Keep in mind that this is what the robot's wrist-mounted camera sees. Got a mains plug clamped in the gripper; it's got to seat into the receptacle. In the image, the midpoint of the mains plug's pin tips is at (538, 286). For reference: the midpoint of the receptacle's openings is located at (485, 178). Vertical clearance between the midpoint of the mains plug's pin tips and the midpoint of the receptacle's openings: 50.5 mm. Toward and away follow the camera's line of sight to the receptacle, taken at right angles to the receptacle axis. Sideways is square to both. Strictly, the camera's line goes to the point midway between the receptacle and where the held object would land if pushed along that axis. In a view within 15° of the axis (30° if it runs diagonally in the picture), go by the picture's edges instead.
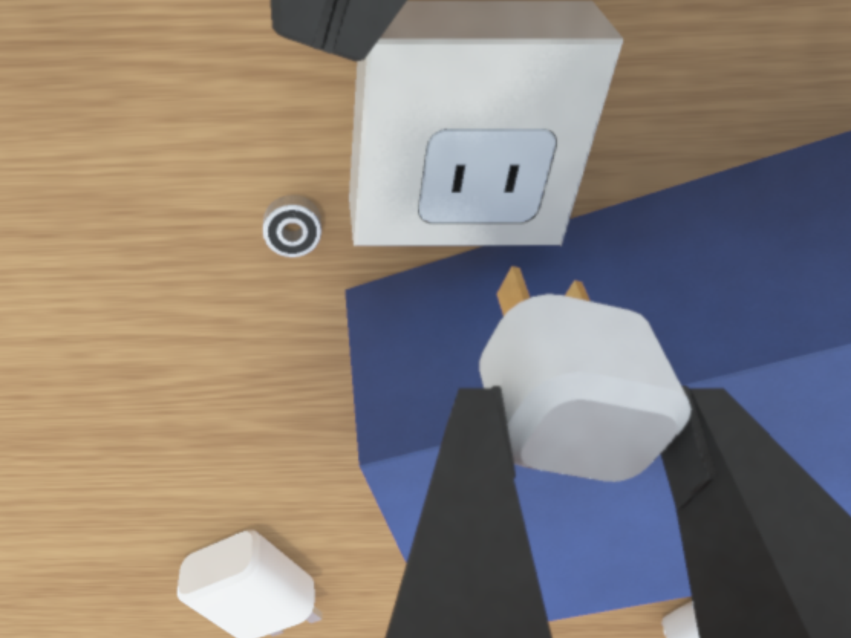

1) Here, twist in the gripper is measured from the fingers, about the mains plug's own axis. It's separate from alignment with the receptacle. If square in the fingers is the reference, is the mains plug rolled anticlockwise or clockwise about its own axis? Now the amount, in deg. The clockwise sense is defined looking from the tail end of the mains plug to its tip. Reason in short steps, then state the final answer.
Across its tip, its midline runs from (503, 279) to (572, 294)
Square in the fingers, that would run from (500, 286) to (576, 286)
So it's rolled about 14° clockwise
Final answer: 14° clockwise
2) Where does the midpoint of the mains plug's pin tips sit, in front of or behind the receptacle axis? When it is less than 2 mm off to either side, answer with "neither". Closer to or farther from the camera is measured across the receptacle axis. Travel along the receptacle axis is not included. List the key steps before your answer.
Tip at (538, 286), receptacle at (485, 178)
Gap along the axis ≈ 50.5 mm
Pushed straight in, it lands at (490, 159)
Its miss has a component of 14.8 px toward the viewer
Scale that way ≈ 3.78 px/mm
Offset = 14.8 / 3.78 = 3.9 mm
Final answer: In front
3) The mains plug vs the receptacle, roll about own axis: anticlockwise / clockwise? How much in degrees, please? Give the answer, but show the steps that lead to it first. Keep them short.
Across its tip, its midline runs from (503, 279) to (572, 294)
Matched to the receptacle, that would run from (500, 286) to (576, 286)
So it's rolled about 14° clockwise
Final answer: 14° clockwise
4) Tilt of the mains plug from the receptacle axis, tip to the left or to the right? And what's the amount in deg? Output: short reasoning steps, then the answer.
Tip at (538, 286)
30 mm back along its center line: (579, 396)
If it were straight, that would be at (579, 396)
The difference has a component of 0.0 px to the left
At about 6.65 px/mm, that's 0.0 / 6.65 = 0.0 mm
Its tail end leans asin(0.0 / 30) = 0° that way
Final answer: 0°
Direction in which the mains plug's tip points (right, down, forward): [0.00, -0.74, 0.68]
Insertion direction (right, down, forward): [0.00, -0.74, 0.68]
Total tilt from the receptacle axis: 0°
